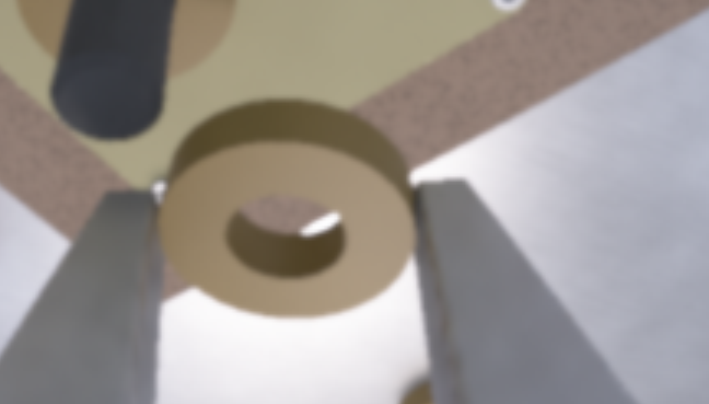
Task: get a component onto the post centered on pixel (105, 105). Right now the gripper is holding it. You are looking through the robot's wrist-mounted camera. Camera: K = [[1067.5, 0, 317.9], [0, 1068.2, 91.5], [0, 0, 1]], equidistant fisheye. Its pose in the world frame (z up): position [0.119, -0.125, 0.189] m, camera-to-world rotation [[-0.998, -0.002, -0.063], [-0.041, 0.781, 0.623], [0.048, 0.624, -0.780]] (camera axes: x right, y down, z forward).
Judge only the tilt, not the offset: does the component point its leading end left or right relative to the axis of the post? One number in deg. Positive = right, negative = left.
5

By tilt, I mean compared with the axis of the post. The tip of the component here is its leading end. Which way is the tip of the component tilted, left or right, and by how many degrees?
Right, 5 degrees

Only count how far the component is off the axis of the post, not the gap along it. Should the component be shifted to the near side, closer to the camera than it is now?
Yes

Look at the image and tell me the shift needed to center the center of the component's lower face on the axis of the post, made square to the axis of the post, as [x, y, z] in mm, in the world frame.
[25.6, -13.4, 0.0]

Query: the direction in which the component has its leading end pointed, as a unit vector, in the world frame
[-0.09, 0.00, -1.00]

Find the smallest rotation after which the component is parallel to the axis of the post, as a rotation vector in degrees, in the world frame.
[0, -5, 0]

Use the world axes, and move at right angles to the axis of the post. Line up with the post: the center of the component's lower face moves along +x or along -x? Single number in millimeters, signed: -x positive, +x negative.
-25.6

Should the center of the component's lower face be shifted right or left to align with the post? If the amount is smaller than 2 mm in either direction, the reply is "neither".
Left

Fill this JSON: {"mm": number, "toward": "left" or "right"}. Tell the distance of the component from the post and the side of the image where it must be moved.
{"mm": 26.5, "toward": "left"}
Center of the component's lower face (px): (289, 193)
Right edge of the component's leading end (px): (411, 206)
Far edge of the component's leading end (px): (279, 274)
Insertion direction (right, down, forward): [-0.05, -0.62, 0.78]
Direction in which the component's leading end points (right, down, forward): [0.04, -0.62, 0.78]
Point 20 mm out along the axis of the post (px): (89, 207)
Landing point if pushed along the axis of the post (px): (289, 176)
